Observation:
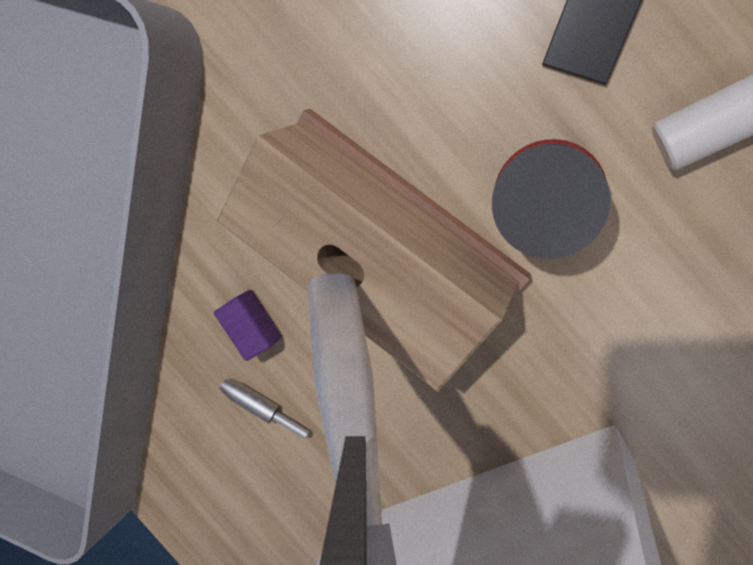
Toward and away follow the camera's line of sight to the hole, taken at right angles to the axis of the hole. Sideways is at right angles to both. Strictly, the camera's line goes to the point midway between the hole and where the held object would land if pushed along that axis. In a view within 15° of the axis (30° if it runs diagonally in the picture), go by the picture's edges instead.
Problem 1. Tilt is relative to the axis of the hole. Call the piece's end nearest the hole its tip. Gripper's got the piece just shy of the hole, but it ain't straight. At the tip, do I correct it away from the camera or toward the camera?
Toward

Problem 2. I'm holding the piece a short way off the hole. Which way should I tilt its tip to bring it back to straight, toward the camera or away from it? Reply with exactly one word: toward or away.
toward

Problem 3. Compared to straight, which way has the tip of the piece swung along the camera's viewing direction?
Away from the camera

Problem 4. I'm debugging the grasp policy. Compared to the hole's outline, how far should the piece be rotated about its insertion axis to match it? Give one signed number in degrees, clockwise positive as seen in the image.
32°

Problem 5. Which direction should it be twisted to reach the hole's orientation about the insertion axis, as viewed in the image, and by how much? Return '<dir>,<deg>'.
clockwise,32

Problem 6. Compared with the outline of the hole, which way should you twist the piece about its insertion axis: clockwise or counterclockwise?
Twist it clockwise.

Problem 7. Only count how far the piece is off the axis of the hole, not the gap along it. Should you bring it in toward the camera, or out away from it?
In toward the camera

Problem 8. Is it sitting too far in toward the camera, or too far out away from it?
Too far out away from it

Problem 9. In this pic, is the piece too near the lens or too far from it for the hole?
Too far

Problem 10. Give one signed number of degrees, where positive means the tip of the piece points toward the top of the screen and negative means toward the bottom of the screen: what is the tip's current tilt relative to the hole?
27

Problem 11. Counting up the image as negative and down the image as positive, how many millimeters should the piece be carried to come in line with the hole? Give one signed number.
-1.3 mm
